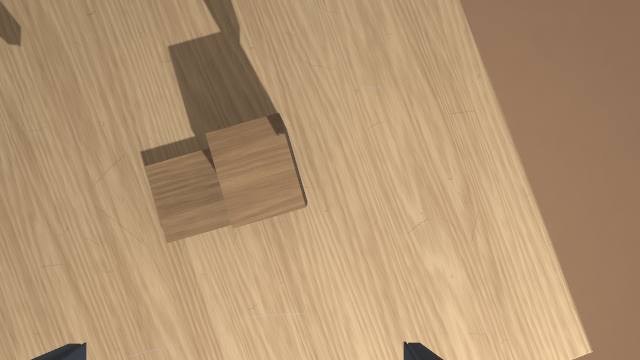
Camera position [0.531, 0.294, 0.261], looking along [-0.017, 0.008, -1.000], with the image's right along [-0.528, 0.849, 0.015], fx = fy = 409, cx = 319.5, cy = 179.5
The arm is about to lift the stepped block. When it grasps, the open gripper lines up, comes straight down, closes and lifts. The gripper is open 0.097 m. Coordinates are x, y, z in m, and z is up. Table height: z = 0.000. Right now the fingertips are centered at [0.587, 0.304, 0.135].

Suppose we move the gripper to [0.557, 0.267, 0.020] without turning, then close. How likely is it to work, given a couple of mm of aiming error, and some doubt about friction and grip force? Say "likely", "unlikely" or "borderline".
likely

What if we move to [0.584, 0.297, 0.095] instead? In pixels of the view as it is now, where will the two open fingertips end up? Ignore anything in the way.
[132, 300] and [372, 299]

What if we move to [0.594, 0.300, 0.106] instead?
[109, 335] and [367, 335]
